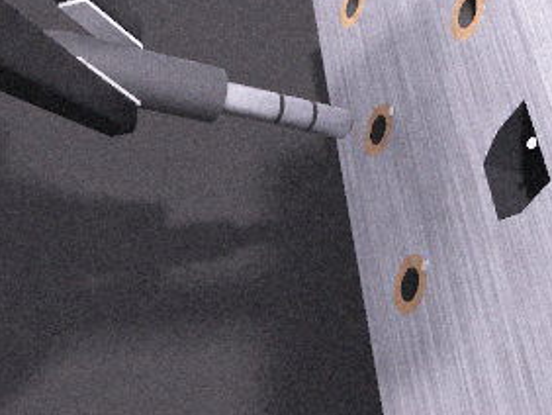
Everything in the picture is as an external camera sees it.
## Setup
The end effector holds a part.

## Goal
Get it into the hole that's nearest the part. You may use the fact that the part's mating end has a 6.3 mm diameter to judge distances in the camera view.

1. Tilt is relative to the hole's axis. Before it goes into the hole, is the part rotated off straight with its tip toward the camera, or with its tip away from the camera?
It's rotated with its tip away from the camera.
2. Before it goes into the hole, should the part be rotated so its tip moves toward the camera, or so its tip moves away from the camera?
It should be rotated so its tip moves toward the camera.
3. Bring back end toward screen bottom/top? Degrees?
Toward screen top, 2°
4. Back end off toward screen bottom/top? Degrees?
Toward screen bottom, 2°
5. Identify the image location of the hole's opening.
(378, 129)
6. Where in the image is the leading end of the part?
(347, 125)
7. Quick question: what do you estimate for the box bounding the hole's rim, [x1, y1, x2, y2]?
[370, 114, 386, 145]
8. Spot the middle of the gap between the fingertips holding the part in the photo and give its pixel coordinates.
(129, 77)
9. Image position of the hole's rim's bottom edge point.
(374, 145)
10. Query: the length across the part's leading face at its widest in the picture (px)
21
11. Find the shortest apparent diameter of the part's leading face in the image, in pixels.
10
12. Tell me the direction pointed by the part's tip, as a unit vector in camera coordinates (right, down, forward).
[0.79, 0.22, 0.57]
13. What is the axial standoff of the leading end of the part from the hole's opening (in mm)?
7.4
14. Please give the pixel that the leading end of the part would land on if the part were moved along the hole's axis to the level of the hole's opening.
(378, 132)
